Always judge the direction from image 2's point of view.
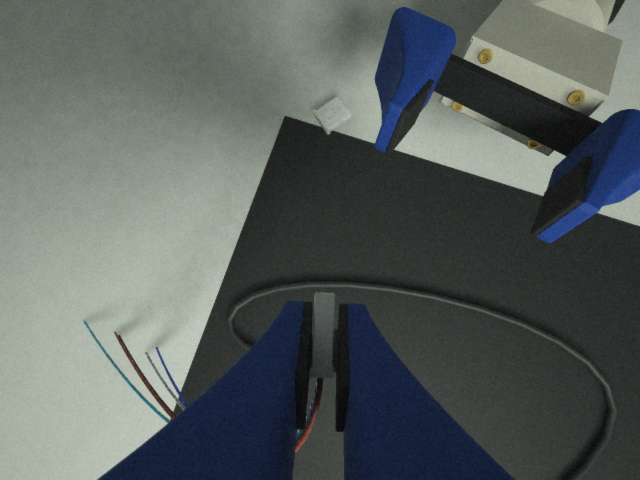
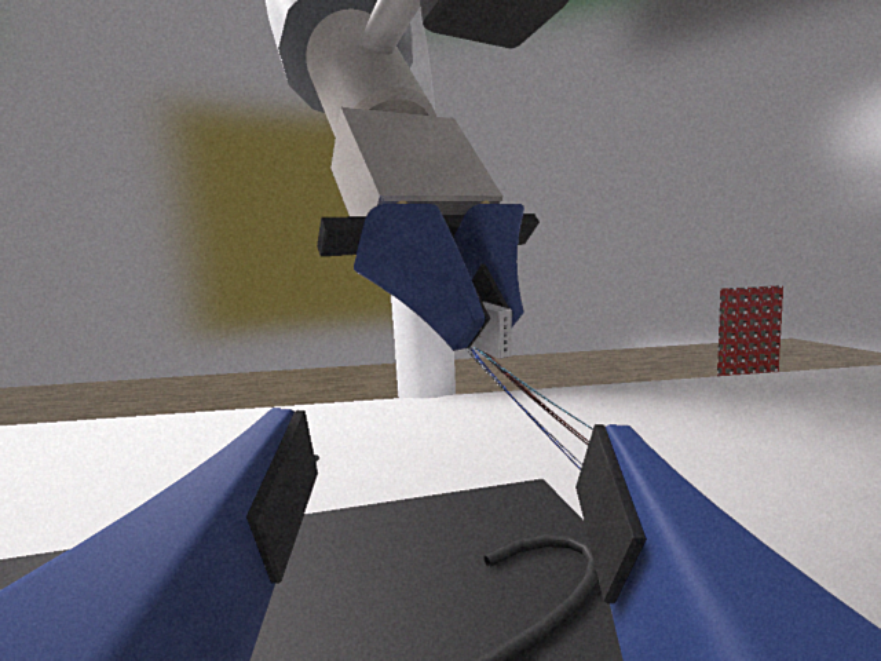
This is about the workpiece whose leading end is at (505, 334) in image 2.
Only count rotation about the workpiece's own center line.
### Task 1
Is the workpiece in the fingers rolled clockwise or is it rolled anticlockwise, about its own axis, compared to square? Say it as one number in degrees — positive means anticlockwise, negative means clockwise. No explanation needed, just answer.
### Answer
3
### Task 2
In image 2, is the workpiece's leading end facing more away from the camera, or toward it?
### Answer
Toward
